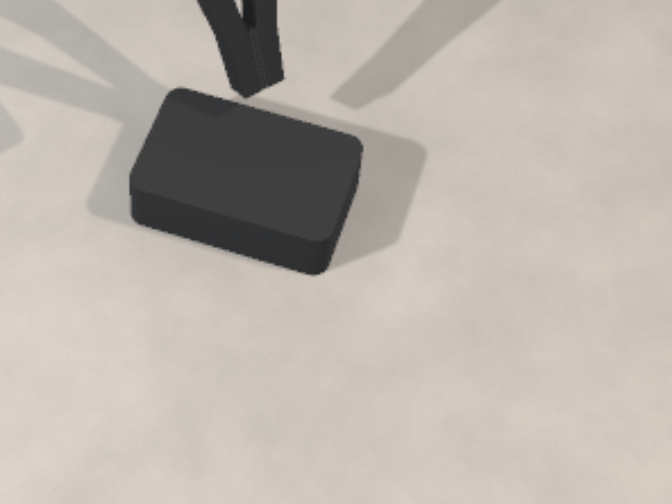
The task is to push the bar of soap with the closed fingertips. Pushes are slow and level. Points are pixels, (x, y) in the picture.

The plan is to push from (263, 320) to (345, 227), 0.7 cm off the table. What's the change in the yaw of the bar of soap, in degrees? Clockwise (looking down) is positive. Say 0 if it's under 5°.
-35
